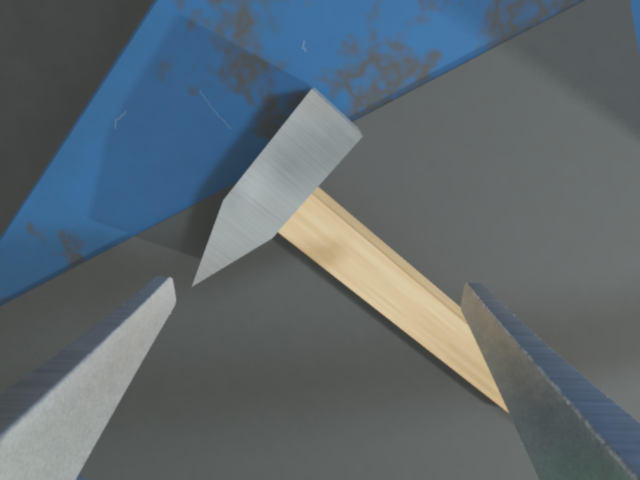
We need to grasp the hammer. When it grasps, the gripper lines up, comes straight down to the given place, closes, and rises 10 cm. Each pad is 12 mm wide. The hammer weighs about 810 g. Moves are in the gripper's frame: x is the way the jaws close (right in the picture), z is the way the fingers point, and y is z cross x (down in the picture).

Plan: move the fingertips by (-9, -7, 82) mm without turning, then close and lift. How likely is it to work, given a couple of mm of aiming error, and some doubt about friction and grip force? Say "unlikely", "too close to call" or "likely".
too close to call

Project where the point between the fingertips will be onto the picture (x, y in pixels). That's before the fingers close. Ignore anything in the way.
(306, 206)

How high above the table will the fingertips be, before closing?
6 mm

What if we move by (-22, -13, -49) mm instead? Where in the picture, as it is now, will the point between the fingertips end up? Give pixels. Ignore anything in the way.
(219, 349)

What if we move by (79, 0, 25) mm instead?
(502, 265)

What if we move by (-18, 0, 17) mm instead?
(275, 270)

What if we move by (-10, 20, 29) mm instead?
(298, 297)

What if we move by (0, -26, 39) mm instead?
(320, 195)

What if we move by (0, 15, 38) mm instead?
(319, 277)

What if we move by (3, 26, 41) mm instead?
(326, 294)
